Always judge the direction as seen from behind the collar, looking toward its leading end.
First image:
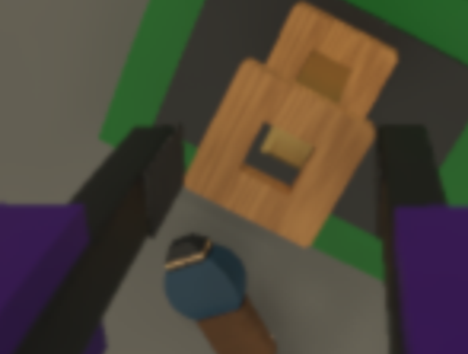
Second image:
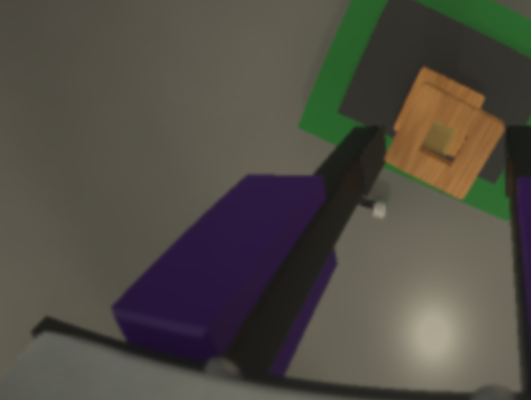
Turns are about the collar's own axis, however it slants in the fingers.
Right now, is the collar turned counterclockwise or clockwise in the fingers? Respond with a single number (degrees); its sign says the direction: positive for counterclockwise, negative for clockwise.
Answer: -29

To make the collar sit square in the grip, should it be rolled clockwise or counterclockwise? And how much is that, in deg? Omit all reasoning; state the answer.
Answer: Counterclockwise, 29°
